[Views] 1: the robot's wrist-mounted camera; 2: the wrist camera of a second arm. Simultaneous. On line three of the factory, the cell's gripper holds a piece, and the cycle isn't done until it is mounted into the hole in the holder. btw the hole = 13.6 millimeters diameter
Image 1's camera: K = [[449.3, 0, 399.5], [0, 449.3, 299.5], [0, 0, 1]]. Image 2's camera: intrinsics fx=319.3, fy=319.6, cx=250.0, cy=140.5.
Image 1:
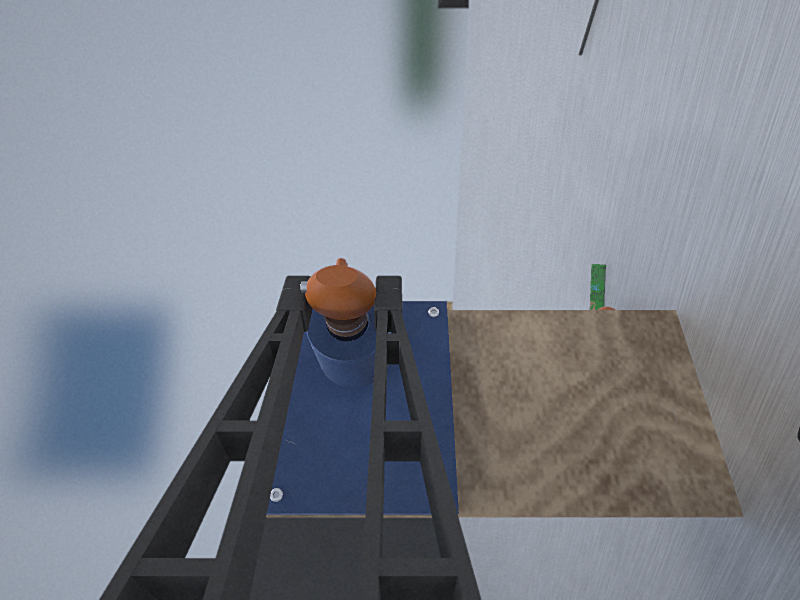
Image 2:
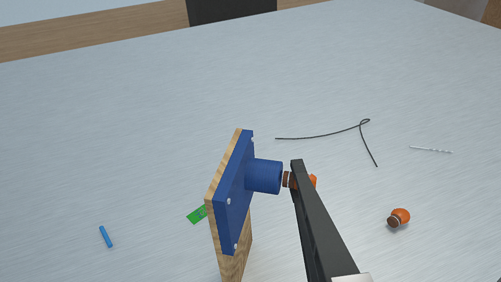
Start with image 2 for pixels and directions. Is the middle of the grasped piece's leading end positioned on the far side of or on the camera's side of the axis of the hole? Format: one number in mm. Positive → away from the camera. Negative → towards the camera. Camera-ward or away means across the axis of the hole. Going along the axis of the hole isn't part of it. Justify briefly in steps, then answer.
Image 2: tip at (283, 178), hole at (280, 178)
Image 1: tip at (347, 318), hole at (347, 321)
Let g be the gap along the axis, d the offset away from image 2's camera, and s the offset downward in image 2
s ≈ 0.1 mm
In image 2 it looks 2.5 mm out along the axis: 0.99 g + 0.12 d = 2.5
In image 1 it looks 0.0 mm across the axis (right is positive): 0.88 d + 0.48 s = 0.0
Solving: g = 2.5 mm, d = -0.1 mm
So: -0.1
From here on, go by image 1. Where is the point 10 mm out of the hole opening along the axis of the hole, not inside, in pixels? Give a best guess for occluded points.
(344, 307)
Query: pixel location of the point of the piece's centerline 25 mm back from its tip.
(337, 278)
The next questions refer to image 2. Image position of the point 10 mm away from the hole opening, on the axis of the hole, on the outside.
(292, 179)
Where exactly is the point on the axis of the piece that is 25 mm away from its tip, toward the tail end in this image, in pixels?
(314, 183)
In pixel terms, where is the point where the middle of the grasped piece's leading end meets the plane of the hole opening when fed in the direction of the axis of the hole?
(280, 178)
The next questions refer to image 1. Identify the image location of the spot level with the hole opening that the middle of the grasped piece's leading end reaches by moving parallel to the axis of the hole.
(347, 322)
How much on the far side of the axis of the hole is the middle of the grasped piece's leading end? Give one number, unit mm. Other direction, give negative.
-0.1
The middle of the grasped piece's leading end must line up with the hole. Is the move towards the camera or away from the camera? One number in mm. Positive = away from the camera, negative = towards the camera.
0.1
